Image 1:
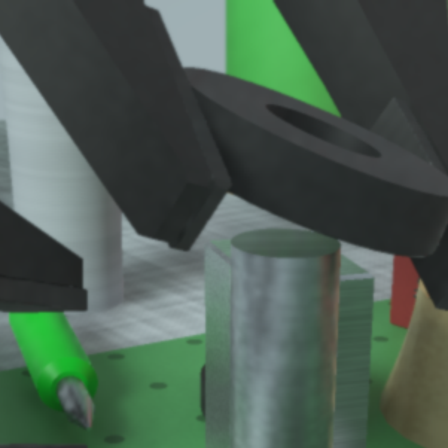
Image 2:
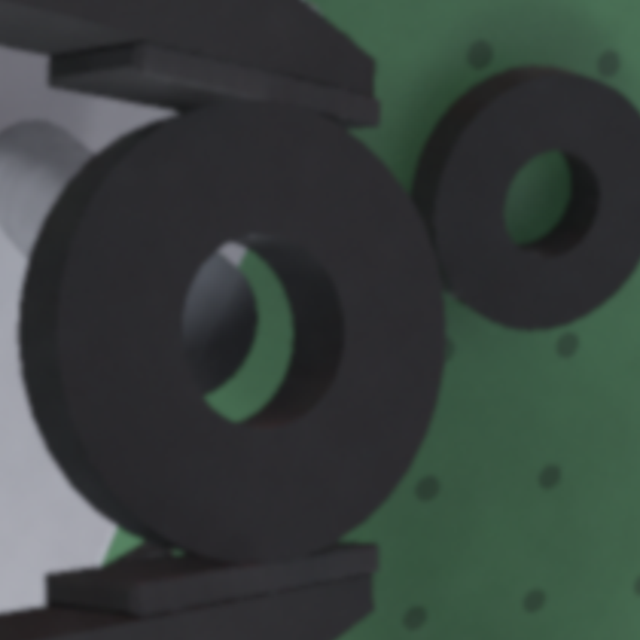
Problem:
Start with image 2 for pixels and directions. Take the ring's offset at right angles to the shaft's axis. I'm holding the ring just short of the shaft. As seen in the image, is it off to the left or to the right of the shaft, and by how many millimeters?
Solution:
To the right, 1 mm

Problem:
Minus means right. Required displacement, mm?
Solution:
1 mm

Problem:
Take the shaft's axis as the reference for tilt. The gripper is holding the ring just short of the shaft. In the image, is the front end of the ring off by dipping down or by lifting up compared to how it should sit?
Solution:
down

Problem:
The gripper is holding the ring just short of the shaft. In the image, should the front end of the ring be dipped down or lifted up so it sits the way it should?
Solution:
up

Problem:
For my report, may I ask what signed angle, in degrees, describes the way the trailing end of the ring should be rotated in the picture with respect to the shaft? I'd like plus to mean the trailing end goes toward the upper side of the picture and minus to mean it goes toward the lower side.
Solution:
-15°

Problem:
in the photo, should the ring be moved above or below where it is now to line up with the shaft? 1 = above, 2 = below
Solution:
2

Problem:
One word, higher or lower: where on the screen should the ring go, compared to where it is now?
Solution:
lower

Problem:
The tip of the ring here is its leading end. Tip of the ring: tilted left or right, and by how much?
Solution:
Left by 14°
